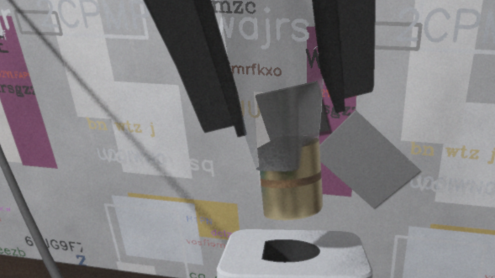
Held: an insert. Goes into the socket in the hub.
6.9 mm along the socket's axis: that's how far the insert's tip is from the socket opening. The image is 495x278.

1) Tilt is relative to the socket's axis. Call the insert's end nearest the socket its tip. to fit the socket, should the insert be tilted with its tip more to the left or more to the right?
left
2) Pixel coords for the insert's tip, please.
(291, 209)
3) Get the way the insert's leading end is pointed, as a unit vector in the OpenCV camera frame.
[0.07, 0.94, 0.33]
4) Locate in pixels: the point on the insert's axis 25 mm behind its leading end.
(277, 43)
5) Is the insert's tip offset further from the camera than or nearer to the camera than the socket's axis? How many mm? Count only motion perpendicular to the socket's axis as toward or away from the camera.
nearer, 0.4 mm
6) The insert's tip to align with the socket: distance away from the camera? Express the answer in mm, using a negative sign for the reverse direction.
0.4
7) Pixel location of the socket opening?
(285, 250)
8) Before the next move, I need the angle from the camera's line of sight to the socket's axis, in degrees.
71°
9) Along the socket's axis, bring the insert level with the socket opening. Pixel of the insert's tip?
(290, 251)
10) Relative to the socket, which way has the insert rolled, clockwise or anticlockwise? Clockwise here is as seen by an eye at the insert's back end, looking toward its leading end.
clockwise
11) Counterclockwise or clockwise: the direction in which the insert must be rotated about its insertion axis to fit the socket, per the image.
counterclockwise
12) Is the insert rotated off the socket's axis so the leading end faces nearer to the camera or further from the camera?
further
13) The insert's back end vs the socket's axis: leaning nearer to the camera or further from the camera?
nearer
